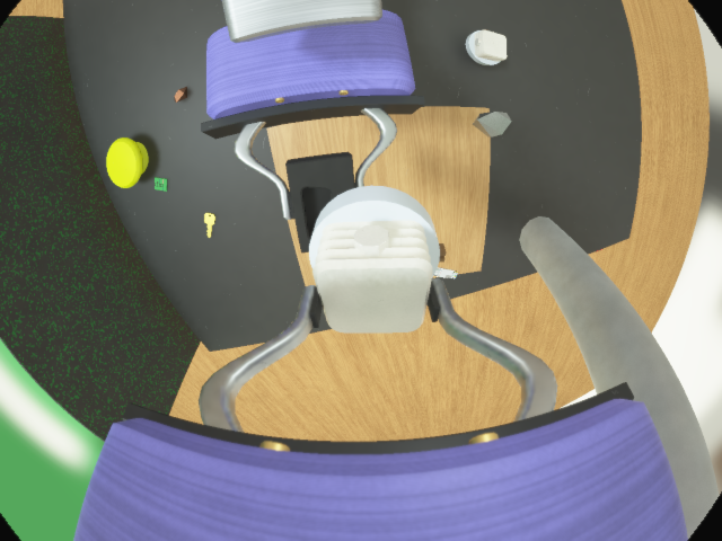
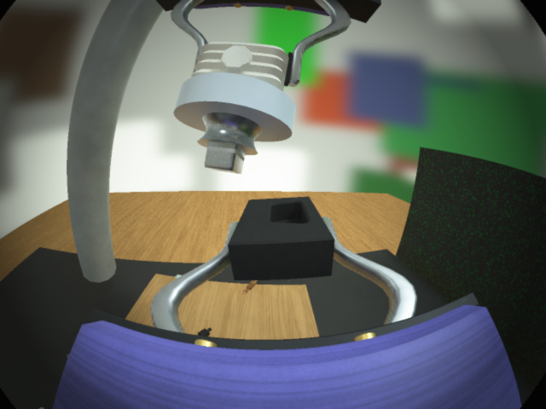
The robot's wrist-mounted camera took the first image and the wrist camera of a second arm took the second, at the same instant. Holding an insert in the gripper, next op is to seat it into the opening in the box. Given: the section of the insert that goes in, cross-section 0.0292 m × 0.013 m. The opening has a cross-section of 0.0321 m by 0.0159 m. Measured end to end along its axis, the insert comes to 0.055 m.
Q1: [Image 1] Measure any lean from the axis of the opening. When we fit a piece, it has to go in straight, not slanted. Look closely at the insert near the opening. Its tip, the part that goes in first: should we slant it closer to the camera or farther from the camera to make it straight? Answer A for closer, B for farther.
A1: B
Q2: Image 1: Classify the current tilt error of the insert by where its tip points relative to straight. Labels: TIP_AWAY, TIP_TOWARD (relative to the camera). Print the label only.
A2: TIP_TOWARD
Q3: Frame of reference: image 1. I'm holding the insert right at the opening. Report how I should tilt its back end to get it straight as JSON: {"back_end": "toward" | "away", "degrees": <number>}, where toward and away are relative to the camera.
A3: {"back_end": "toward", "degrees": 8}
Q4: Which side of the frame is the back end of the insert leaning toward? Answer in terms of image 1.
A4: Left
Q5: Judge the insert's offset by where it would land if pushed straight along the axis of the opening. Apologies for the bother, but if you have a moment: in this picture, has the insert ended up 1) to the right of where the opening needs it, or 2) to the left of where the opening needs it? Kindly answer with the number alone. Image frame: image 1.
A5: 1
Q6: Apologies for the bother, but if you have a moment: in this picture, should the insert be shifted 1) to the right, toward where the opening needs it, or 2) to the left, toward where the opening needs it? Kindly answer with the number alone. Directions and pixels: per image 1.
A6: 2
